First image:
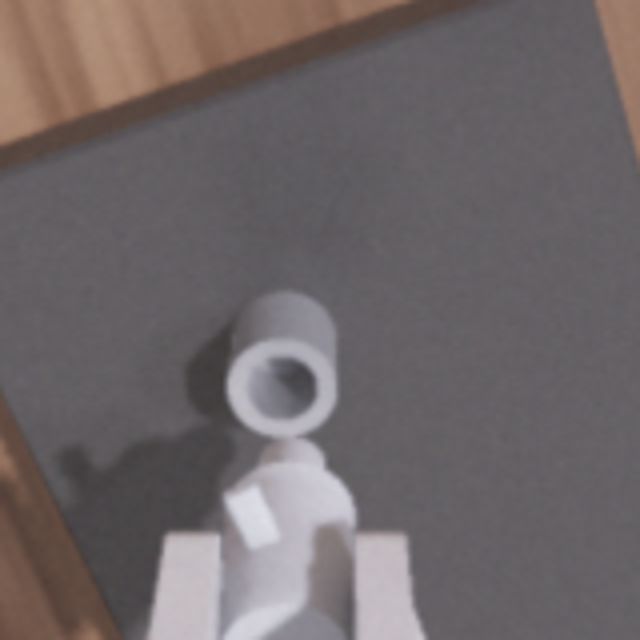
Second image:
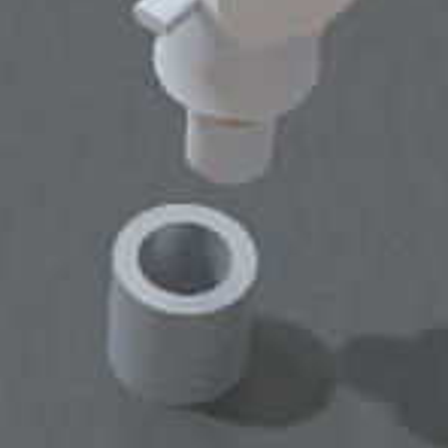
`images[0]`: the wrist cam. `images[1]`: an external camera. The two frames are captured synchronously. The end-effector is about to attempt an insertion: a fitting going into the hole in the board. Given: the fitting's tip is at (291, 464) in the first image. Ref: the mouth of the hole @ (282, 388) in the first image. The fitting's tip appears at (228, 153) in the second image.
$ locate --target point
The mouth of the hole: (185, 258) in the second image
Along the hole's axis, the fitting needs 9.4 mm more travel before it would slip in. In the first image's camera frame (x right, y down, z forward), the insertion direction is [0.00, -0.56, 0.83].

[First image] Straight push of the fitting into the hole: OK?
Not yet. Shift the fitting 1.3 mm to the left and 4.0 mm nearer to the camera. Then guide it straight in.

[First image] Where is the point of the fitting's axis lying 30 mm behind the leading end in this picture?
(286, 626)

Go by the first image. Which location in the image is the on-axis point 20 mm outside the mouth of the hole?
(278, 482)

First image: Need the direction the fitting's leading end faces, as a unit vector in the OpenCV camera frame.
[0.00, -0.56, 0.83]

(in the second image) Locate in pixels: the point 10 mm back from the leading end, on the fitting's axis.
(236, 66)

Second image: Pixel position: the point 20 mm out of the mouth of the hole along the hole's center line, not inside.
(199, 87)

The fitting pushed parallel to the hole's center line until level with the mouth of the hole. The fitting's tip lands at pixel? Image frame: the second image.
(220, 231)

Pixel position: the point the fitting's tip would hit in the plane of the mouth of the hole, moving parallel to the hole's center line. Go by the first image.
(293, 421)
